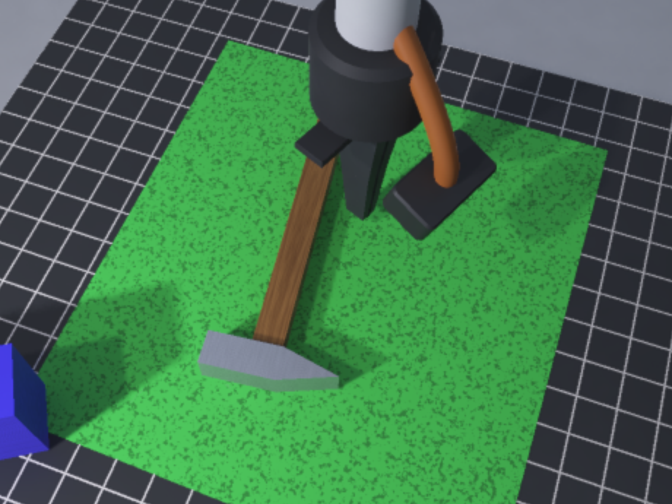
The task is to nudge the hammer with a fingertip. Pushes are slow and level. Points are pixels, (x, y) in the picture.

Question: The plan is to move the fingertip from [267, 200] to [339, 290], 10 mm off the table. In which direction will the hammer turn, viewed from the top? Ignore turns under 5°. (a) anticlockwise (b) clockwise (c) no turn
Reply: b

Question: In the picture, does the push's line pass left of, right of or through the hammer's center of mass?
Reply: Right of it

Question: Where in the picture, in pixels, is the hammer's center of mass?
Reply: [265, 340]

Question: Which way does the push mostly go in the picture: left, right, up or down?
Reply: down
